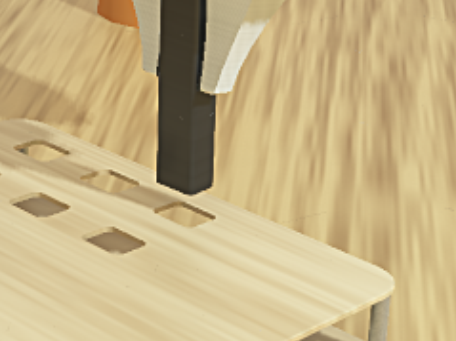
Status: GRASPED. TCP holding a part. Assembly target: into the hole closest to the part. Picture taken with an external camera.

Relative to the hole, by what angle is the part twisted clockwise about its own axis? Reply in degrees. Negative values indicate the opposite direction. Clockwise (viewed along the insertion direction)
-3

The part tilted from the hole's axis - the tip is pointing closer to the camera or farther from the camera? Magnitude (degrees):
2° farther

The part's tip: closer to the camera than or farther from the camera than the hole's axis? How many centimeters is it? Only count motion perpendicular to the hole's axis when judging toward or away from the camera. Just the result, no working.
0.39 cm farther

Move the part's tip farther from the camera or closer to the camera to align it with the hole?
closer
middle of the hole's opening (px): x=184, y=214
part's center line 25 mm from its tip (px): x=187, y=103
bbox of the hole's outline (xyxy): [149, 200, 219, 228]
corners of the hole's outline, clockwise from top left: x=149, y=210, x=179, y=200, x=219, y=217, x=189, y=228
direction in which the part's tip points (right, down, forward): [-0.02, 0.94, 0.33]
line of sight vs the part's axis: 65°
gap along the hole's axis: 0.80 cm
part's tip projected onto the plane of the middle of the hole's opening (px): x=183, y=208
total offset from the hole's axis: 0.39 cm
